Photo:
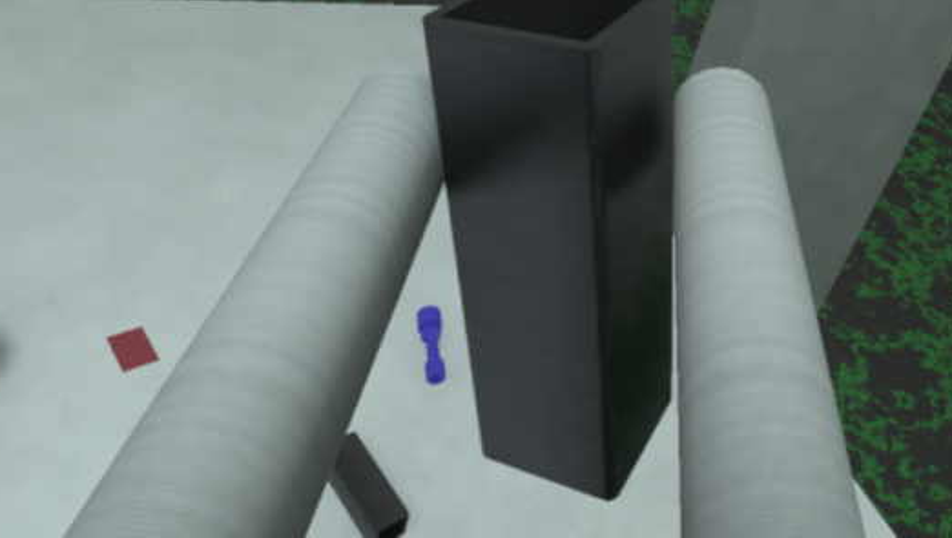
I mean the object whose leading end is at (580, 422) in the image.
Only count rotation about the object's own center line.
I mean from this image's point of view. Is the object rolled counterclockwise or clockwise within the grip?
Clockwise
